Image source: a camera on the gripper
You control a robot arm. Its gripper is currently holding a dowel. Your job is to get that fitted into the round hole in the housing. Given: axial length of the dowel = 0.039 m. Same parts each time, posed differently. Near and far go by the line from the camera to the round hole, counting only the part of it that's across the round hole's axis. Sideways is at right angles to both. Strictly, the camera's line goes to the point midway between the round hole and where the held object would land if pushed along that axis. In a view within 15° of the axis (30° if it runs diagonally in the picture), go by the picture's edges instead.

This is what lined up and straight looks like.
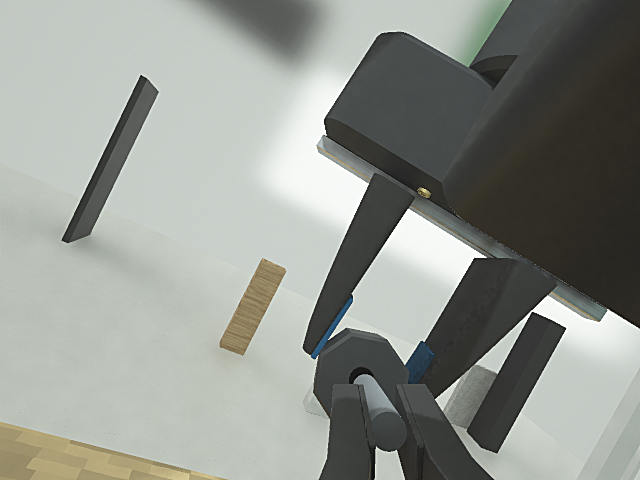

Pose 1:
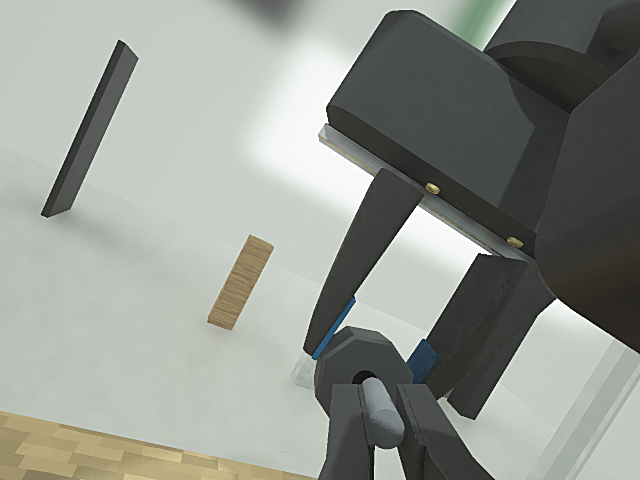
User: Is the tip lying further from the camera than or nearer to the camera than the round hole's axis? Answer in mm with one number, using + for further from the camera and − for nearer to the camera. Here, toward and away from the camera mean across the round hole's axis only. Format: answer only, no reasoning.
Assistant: +0.8
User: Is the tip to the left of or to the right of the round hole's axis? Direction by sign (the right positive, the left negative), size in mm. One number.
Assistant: +1.1
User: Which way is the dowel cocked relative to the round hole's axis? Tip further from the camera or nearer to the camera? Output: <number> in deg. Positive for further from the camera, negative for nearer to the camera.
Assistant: +9
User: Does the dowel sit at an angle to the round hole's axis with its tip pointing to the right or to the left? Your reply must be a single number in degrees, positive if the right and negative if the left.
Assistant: +3
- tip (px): (372,390)

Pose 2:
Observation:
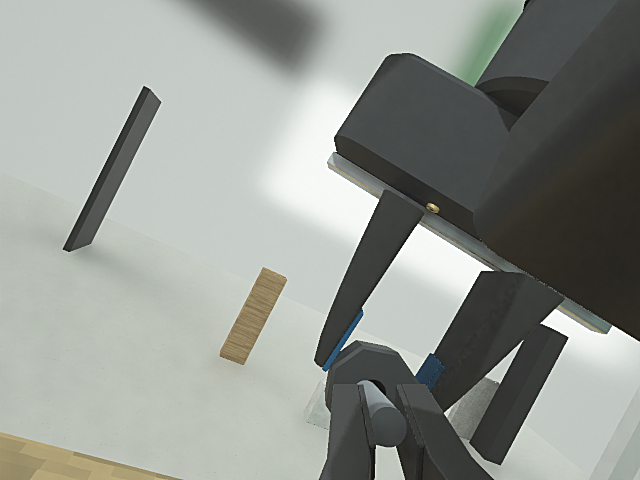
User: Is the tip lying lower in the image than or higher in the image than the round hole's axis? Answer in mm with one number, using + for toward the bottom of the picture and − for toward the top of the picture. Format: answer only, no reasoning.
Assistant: -2.6
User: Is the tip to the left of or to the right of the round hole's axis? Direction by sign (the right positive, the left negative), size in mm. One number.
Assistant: -4.2
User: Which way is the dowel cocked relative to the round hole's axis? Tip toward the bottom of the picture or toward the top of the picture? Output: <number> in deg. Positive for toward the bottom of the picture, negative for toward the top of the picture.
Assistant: +3
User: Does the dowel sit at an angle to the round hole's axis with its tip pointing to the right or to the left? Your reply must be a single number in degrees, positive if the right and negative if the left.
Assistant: 0
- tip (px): (365,393)

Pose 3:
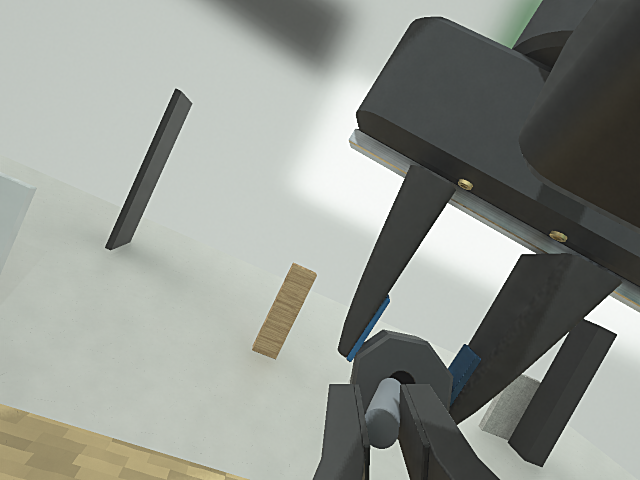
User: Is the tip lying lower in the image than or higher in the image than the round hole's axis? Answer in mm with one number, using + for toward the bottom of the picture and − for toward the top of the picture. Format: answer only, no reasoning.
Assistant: +1.1
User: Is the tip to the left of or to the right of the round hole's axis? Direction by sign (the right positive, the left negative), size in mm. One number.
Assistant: -3.9
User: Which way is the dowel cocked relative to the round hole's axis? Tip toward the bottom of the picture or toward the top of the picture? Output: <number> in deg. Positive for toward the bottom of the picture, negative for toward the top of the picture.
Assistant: +1
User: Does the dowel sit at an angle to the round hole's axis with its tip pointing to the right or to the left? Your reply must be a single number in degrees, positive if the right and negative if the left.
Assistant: +10
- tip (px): (390,391)

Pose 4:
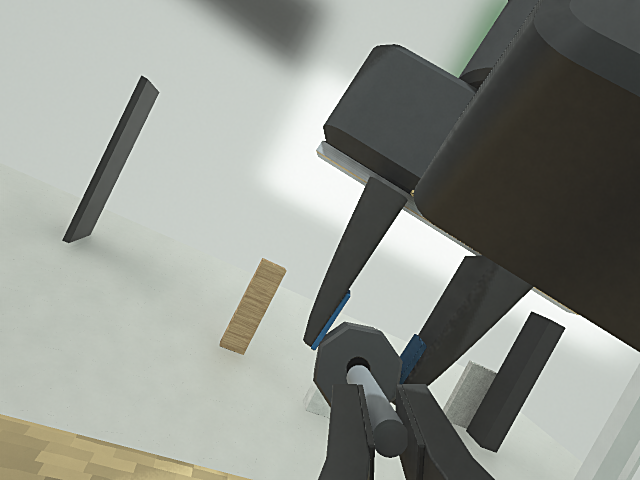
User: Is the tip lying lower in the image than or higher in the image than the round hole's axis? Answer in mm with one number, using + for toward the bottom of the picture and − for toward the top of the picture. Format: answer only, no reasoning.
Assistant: -0.9
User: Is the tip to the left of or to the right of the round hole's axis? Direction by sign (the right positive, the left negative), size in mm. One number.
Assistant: -1.8
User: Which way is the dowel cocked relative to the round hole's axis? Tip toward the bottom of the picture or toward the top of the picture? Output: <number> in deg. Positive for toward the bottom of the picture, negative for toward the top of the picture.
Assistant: -6
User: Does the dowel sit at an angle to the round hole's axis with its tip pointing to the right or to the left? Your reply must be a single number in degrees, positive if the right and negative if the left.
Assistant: -4
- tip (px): (358,377)

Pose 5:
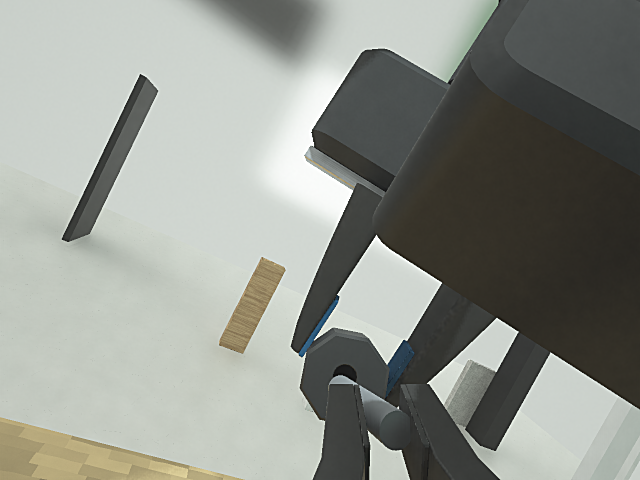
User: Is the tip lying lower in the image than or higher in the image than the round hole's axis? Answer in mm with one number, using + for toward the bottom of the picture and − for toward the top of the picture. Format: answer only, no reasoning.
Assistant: -0.6
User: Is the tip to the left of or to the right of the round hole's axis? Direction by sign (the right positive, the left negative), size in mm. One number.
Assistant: -2.9
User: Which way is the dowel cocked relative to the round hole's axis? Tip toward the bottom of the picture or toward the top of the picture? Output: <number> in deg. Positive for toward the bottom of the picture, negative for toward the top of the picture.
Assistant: +1
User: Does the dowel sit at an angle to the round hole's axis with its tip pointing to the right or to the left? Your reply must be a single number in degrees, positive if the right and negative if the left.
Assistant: -15
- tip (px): (340,388)

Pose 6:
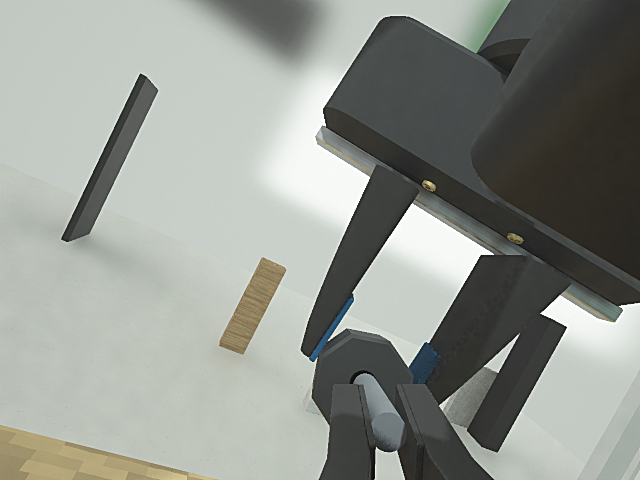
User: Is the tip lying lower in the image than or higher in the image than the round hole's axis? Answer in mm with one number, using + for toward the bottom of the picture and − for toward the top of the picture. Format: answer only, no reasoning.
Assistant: -0.1
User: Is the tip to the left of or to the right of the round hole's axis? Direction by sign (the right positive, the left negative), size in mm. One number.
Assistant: +0.4
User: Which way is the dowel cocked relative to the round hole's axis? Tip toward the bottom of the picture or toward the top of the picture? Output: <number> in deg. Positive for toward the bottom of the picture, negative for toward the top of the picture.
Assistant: 0
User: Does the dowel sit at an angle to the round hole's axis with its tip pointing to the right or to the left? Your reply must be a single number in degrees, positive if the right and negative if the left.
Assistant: 0
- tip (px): (365,386)
